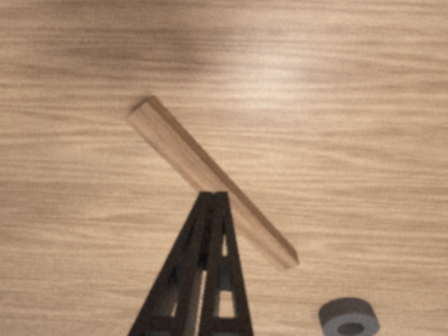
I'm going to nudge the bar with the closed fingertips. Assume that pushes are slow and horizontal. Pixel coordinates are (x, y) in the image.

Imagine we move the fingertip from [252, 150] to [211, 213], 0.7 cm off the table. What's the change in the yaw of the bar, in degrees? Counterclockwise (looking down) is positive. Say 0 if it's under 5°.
17
